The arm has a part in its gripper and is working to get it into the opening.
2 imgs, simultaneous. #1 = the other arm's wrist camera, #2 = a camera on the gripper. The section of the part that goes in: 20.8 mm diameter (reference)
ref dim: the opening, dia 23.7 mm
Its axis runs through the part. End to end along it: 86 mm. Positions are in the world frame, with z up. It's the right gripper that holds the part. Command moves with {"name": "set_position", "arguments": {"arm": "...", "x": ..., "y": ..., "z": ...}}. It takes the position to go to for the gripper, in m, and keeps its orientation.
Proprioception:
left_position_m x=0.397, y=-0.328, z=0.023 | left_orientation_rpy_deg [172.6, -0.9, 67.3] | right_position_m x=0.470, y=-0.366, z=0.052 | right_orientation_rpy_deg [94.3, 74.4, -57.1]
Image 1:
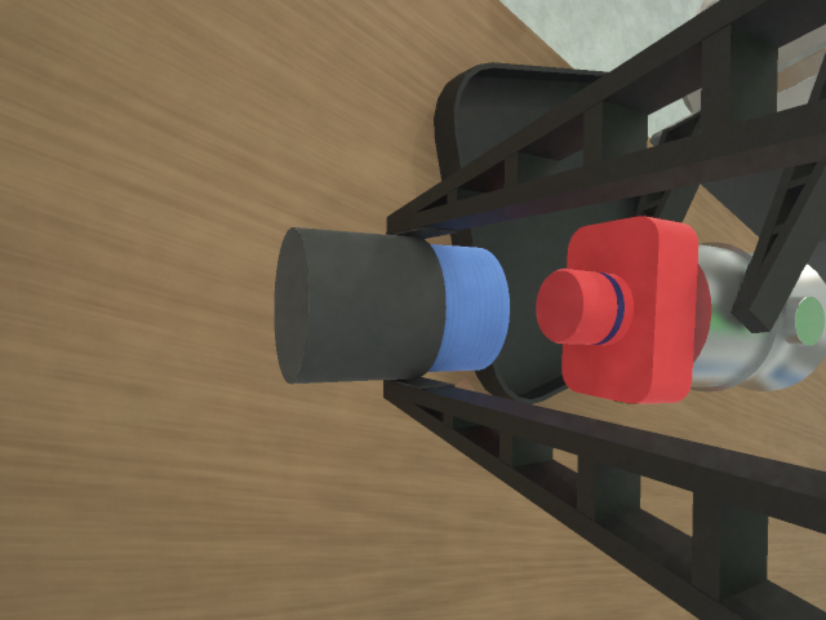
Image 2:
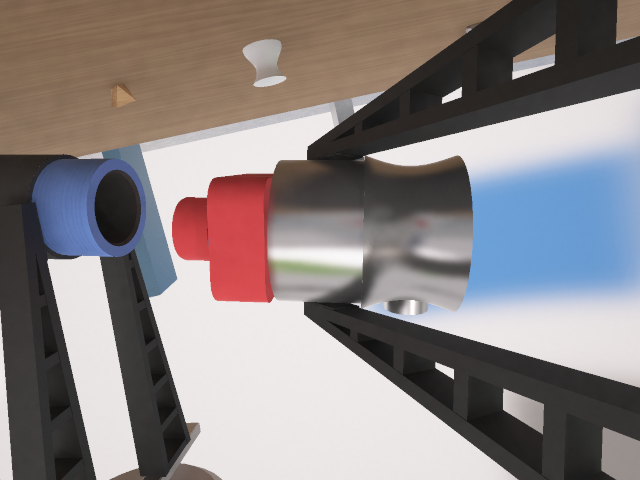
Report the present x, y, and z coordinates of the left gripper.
x=0.397, y=-0.328, z=0.023
